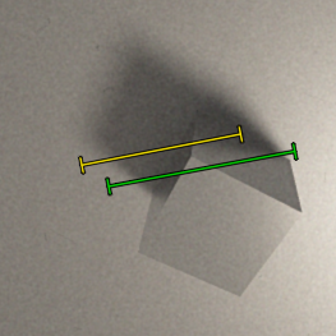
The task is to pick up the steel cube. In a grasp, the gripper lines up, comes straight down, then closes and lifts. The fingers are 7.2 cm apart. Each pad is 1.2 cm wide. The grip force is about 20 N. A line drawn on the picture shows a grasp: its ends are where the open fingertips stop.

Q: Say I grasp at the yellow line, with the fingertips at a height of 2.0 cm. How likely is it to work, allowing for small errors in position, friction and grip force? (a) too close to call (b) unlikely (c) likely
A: b
